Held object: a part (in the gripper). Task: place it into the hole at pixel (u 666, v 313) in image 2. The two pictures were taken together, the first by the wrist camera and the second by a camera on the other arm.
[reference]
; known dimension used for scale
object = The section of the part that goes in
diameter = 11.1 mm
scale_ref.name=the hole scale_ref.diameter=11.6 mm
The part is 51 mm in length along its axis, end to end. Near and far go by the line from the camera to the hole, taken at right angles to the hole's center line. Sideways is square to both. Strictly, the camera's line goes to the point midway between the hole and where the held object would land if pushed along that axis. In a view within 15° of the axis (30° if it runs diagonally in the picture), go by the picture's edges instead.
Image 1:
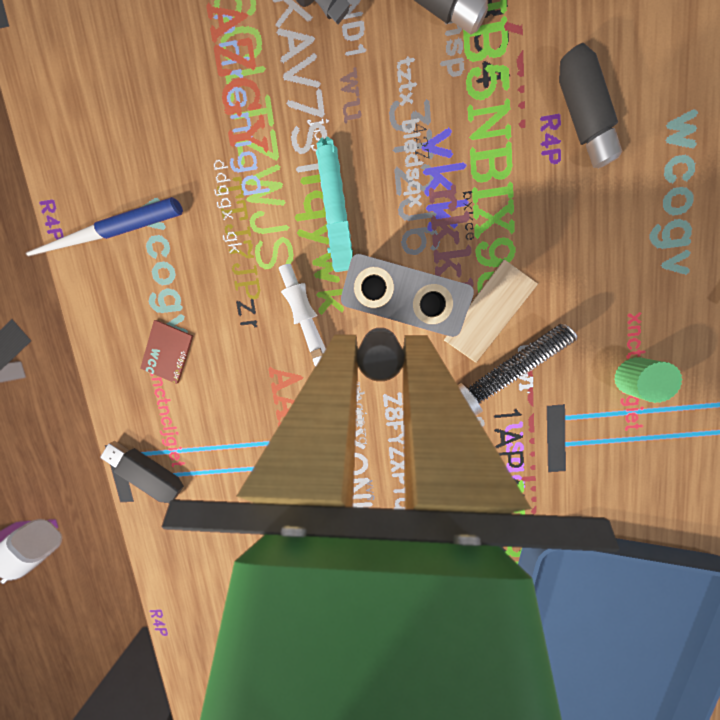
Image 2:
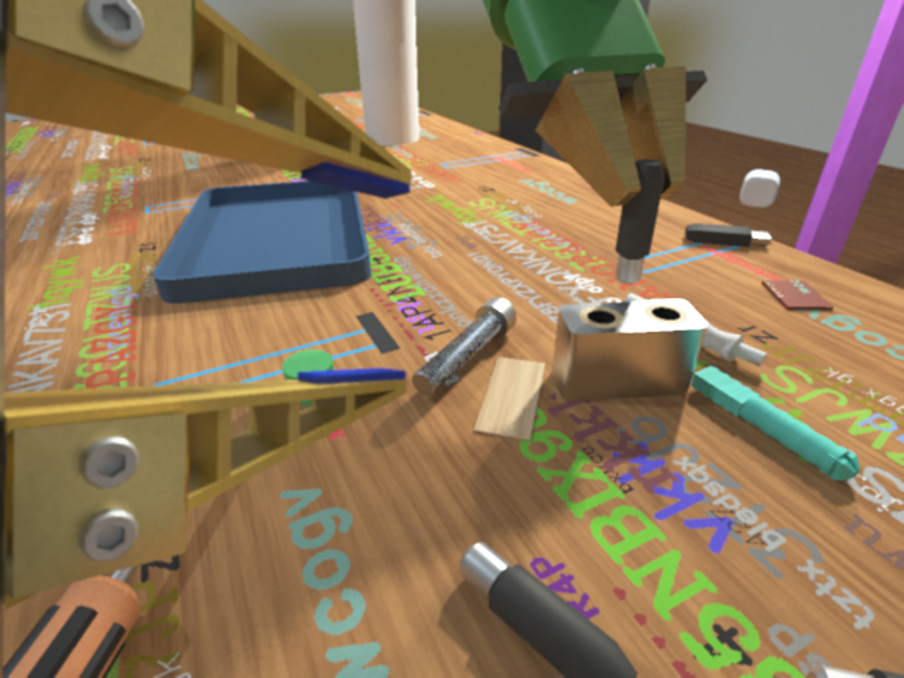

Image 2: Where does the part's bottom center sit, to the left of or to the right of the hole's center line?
Left

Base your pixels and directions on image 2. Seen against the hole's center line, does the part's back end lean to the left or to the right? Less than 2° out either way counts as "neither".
neither

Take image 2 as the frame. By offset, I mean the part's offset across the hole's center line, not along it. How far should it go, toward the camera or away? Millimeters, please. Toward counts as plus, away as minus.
+15 mm

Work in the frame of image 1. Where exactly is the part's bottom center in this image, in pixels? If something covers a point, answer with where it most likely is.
[380, 341]

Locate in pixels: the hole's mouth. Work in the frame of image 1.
[373, 287]

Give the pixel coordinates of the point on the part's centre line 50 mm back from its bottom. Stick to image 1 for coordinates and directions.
[380, 361]

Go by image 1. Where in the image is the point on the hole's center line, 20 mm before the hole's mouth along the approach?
[372, 283]

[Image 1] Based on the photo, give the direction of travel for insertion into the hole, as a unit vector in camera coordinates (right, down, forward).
[0.07, -0.17, 0.98]

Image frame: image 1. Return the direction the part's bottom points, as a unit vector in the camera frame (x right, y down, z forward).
[0.07, -0.17, 0.98]

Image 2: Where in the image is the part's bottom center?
[627, 280]

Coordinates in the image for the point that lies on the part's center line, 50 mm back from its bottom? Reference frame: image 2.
[647, 165]

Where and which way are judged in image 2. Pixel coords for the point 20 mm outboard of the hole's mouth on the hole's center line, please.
[676, 269]

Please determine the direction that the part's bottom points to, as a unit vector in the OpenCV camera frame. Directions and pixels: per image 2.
[0.02, 0.84, 0.54]

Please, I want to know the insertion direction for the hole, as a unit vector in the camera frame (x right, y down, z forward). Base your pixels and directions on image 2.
[0.01, 0.84, 0.54]

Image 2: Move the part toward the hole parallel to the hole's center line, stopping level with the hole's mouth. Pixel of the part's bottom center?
[625, 290]

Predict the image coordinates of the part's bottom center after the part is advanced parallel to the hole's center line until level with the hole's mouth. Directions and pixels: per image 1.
[380, 340]
